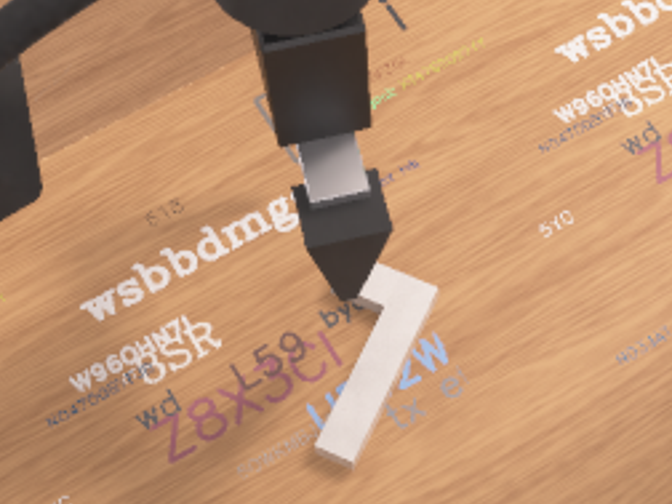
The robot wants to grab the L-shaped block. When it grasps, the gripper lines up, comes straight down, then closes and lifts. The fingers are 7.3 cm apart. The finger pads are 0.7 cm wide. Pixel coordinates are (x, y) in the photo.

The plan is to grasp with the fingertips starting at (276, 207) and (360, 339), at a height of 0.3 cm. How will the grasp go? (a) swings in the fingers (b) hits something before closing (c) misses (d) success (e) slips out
b
